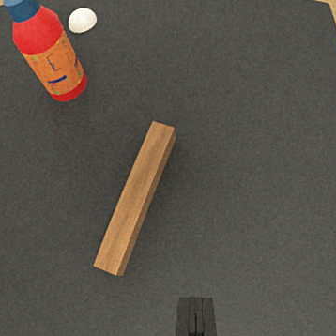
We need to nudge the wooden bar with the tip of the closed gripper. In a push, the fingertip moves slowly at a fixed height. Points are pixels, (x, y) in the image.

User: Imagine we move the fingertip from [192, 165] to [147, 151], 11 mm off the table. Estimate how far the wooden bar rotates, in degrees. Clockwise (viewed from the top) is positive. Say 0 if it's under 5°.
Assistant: -17
